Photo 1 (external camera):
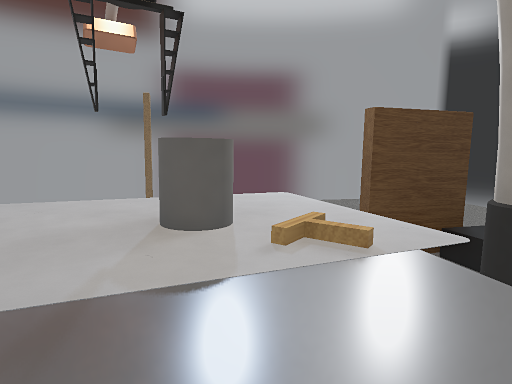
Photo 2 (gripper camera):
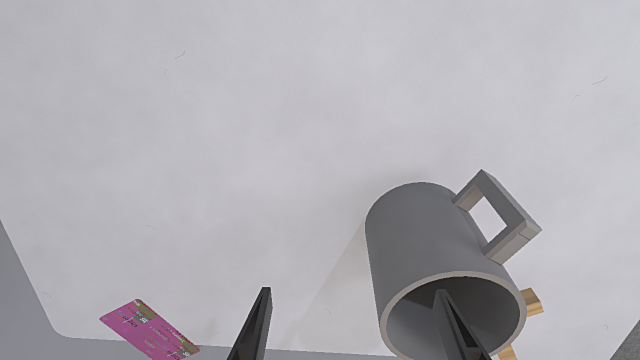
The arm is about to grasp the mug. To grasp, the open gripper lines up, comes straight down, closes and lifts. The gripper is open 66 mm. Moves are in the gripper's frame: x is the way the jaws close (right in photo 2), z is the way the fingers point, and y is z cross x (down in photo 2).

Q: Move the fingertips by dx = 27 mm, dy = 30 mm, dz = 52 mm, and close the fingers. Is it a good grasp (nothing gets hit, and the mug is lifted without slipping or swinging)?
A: Yes.

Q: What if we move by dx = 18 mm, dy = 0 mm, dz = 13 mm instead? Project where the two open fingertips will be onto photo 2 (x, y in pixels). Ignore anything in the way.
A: (315, 274) and (466, 276)

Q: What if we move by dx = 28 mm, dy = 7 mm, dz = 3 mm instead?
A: (339, 305) and (496, 307)

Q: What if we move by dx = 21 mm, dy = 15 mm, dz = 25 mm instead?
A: (323, 280) and (457, 281)

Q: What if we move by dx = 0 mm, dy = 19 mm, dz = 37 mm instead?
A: (284, 268) and (409, 270)
